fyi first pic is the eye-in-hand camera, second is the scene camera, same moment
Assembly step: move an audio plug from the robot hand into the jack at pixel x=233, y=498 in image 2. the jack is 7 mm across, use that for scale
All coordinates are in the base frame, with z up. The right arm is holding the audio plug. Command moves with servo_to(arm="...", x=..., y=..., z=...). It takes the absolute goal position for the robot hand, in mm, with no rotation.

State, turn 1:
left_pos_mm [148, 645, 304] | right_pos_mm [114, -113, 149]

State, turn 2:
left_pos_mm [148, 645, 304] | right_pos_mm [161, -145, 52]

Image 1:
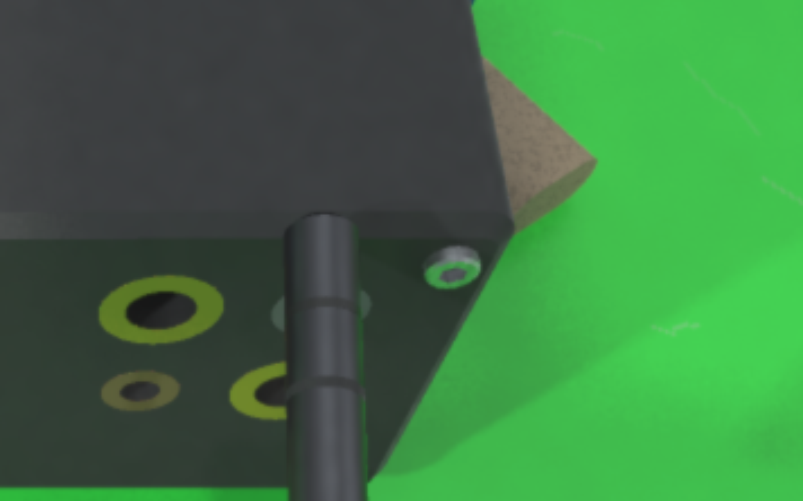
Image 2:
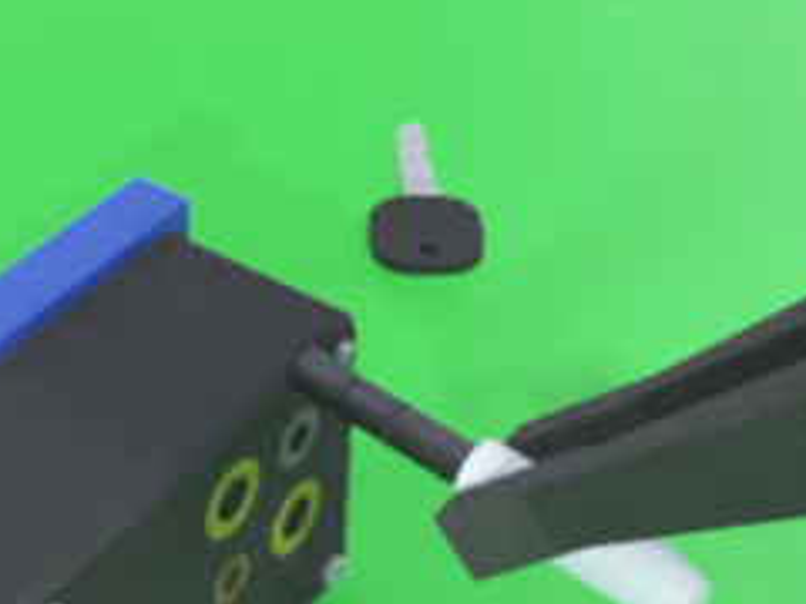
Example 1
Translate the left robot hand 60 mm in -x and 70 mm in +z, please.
servo_to(arm="left", x=88, y=645, z=374)
